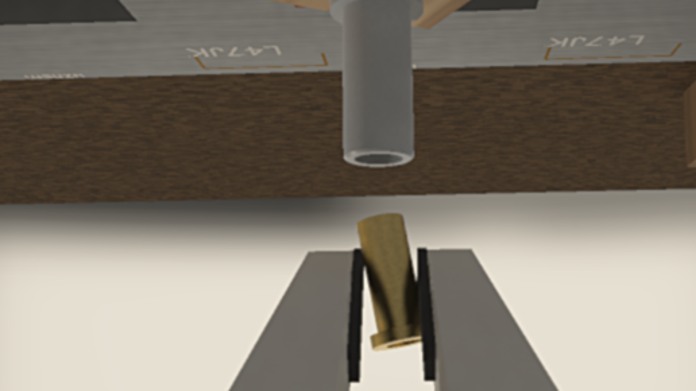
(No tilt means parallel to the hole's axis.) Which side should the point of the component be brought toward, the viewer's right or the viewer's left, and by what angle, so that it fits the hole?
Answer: The viewer's right, 10°
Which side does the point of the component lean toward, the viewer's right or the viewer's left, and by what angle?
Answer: The viewer's left, 10°
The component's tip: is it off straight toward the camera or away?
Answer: Away, by 7°.
